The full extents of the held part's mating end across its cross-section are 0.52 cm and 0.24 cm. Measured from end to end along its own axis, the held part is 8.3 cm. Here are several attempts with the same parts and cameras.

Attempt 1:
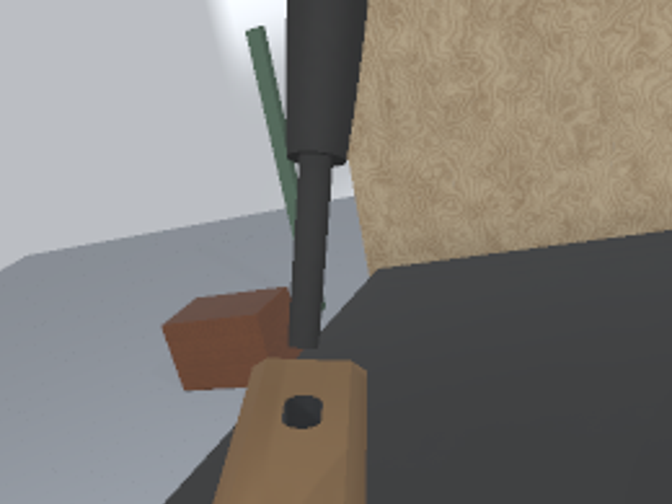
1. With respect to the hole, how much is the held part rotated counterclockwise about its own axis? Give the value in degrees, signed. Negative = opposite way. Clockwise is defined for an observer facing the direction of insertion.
0.0
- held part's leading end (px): (303, 346)

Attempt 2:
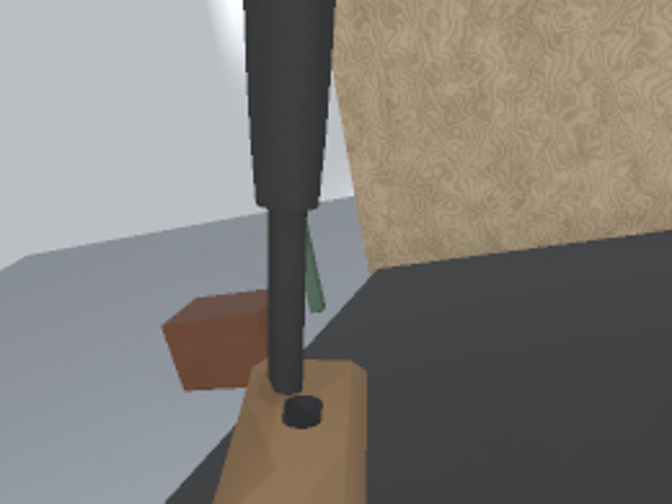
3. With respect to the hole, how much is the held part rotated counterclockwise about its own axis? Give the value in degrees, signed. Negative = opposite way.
14.3
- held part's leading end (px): (285, 384)

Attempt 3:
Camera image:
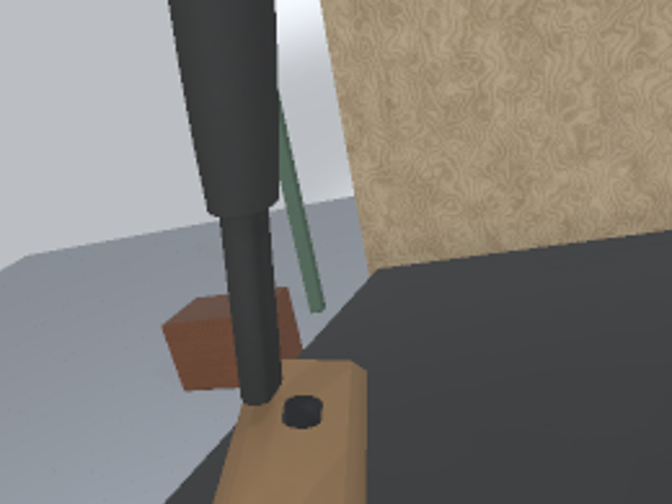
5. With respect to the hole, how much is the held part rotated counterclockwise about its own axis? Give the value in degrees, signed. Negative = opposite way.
-10.6
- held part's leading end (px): (262, 391)

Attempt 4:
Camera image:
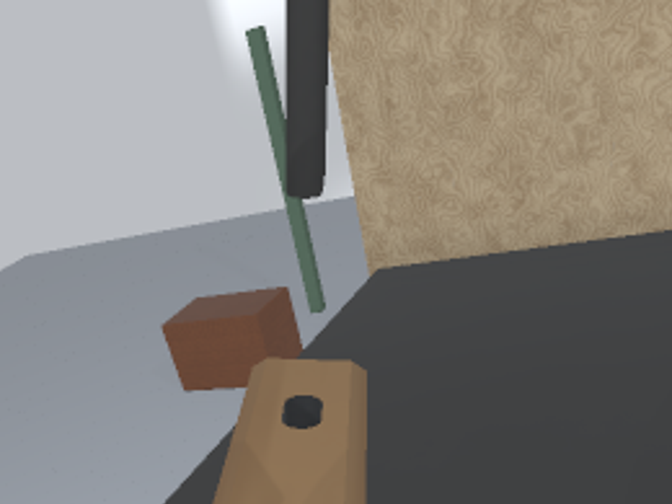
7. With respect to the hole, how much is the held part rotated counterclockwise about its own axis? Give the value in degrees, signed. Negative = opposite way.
0.0
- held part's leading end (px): (305, 189)

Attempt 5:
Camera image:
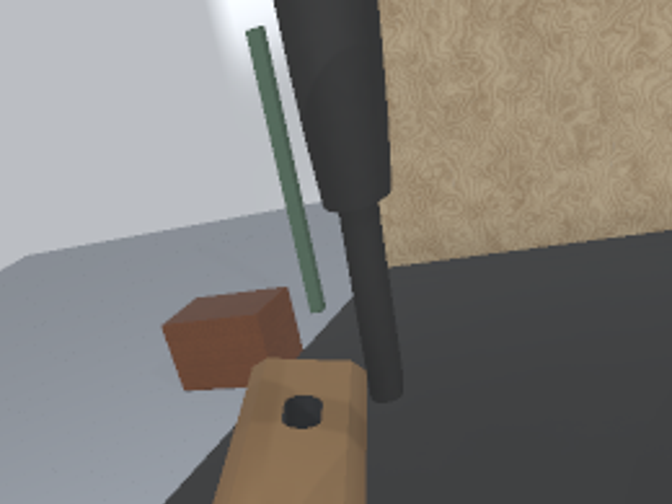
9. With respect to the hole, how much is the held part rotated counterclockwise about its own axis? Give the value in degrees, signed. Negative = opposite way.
-1.8
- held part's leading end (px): (387, 387)
